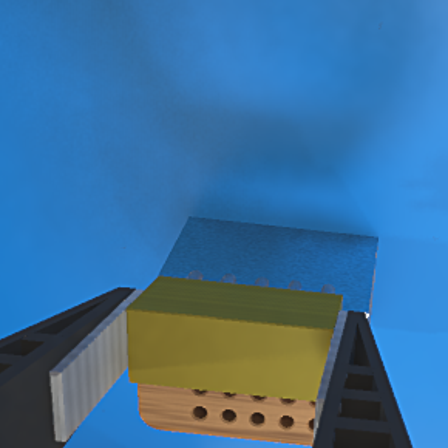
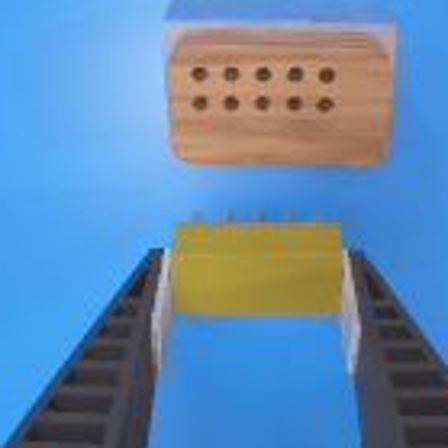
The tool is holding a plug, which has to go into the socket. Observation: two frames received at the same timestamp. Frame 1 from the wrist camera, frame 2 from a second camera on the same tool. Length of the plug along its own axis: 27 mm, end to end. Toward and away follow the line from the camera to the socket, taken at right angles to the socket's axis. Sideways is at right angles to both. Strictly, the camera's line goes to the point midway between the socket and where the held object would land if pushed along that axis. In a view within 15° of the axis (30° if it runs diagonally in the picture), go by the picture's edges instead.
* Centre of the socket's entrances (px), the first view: (258, 407)
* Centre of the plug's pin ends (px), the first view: (261, 297)
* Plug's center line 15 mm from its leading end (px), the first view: (245, 328)
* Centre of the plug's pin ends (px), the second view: (256, 229)
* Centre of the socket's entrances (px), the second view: (263, 90)
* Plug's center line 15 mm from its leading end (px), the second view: (256, 259)
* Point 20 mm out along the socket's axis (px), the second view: (263, 120)
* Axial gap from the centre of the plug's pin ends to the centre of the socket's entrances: 7.0 mm
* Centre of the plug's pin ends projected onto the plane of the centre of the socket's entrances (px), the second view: (256, 216)
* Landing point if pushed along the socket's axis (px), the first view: (268, 285)
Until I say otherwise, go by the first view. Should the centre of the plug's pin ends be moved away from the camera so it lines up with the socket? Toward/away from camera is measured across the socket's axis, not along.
Yes
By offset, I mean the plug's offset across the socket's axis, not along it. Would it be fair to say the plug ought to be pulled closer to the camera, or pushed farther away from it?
pushed
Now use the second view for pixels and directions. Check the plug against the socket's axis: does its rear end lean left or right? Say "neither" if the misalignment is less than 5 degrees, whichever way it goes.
neither
